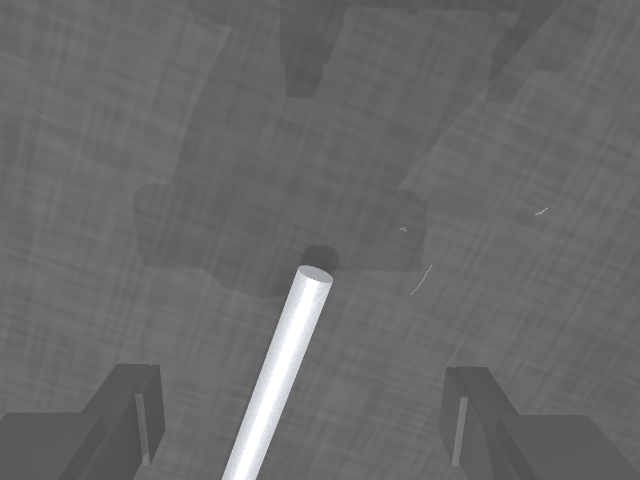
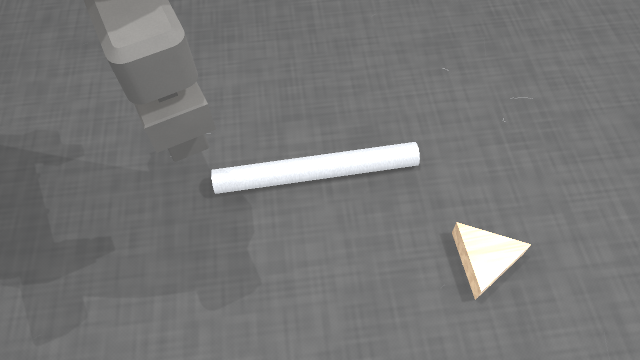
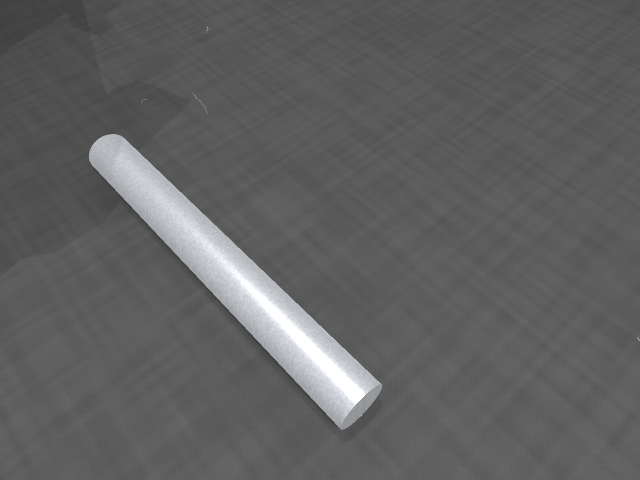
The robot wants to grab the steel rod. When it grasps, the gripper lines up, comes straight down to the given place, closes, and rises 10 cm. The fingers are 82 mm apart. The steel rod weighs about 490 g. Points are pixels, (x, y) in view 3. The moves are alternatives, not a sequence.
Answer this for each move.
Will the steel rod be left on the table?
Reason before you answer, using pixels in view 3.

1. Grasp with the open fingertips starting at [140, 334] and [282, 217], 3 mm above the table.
Way in: clear.
The fingers overlap it by 18 mm from their tips.
Width at the pads: 22 mm
Once gripped, the pads press on it head-on.
Weight: about 490 g
Center of mass: [212, 256], 2 mm horizontally from the middle of where it's gripped
The pads can hold that.
Answer: No.

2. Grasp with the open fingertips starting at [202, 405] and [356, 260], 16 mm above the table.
Way in: clear.
The fingers overlap it by 5 mm from their tips.
They meet a corner or a slope.
That's too steep for friction to hold.
Answer: Yes.

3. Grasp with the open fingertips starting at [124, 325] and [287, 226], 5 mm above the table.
Way in: clear.
The fingers overlap it by 16 mm from their tips.
Width at the pads: 22 mm
Once gripped, the pads press on it head-on.
Weight: about 490 g
Center of mass: [212, 256], 3 mm horizontally from the middle of where it's gripped
The pads can hold that.
Answer: No.

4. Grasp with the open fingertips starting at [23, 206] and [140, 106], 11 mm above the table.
Way in: clear.
The fingers overlap it by 10 mm from their tips.
They only catch its edge, so the first finger pushes it aside.
Answer: Yes.

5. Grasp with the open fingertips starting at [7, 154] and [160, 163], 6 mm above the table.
Way in: a finger hits the steel rod at [148, 163].
Answer: Yes.

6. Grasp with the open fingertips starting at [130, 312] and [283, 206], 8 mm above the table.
Way in: clear.
The fingers overlap it by 13 mm from their tips.
Width at the pads: 20 mm
Once gripped, the pads press on it head-on.
Weight: about 490 g
Center of mass: [212, 256], 2 mm horizontally from the middle of where it's gripped
The pads can hold that.
Answer: No.
